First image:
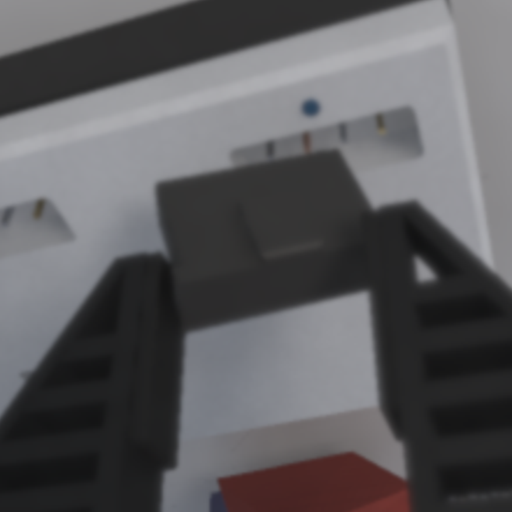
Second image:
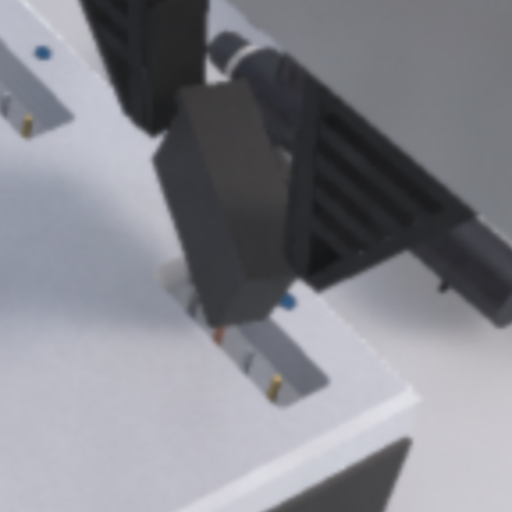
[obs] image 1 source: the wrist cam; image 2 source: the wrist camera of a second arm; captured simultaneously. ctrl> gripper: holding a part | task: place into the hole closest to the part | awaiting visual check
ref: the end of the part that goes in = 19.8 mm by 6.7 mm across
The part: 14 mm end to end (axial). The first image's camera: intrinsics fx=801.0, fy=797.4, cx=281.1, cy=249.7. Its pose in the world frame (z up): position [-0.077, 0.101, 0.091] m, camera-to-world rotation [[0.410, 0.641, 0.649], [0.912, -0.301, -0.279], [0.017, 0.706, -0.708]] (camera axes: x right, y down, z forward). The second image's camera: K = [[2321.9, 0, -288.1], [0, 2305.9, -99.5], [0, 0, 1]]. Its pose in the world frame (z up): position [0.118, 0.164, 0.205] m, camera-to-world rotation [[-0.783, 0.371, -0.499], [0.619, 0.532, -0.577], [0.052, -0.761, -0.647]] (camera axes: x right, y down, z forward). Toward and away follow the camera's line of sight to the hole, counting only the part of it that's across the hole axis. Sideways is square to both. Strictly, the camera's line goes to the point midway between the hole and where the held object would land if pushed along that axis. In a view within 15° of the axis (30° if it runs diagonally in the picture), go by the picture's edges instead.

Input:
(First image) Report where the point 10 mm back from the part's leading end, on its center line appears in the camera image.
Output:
(278, 253)

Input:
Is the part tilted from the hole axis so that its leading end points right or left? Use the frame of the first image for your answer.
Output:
Left

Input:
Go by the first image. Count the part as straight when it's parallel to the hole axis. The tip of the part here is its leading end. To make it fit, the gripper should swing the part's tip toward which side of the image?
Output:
Right

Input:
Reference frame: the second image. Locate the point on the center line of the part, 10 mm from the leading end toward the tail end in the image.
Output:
(235, 195)

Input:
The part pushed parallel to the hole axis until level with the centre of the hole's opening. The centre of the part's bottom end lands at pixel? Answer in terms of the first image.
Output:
(249, 160)

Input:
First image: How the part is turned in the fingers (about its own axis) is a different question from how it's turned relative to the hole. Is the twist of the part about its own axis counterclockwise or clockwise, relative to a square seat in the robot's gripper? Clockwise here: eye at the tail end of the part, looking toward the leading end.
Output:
Clockwise

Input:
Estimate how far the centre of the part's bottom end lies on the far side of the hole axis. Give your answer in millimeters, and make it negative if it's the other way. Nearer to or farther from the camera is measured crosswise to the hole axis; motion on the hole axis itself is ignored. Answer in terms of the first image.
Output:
0

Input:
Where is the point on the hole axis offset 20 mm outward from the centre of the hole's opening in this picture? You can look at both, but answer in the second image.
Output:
(280, 193)

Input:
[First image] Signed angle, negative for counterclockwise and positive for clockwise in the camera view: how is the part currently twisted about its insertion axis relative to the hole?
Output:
18.0°

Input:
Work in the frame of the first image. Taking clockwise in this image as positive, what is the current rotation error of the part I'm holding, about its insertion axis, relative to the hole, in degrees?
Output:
+18.0°

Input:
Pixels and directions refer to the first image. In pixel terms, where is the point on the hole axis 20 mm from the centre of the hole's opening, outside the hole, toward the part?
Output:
(339, 290)

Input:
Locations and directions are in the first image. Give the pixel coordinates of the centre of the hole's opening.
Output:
(326, 154)

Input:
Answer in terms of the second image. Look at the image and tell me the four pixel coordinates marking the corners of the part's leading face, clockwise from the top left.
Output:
(149, 156), (208, 147), (270, 320), (208, 330)

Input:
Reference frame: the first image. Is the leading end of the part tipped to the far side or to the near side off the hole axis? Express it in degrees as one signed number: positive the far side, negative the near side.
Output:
-2.7

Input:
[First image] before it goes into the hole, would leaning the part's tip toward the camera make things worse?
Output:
yes

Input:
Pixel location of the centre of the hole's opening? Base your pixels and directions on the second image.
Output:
(239, 326)

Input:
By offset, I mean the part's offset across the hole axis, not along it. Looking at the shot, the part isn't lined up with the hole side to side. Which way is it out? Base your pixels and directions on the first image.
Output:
Left

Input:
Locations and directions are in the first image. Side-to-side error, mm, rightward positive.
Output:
-8 mm

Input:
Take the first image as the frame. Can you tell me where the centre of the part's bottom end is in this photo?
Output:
(249, 186)

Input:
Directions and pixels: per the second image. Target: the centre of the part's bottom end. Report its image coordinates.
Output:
(208, 237)

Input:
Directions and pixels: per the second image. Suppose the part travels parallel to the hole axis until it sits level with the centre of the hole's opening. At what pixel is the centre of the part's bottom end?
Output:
(200, 265)

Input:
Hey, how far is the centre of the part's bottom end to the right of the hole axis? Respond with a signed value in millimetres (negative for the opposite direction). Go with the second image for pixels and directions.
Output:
-5

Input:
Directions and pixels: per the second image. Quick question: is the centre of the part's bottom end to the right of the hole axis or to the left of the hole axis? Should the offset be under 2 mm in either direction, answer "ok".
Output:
Left
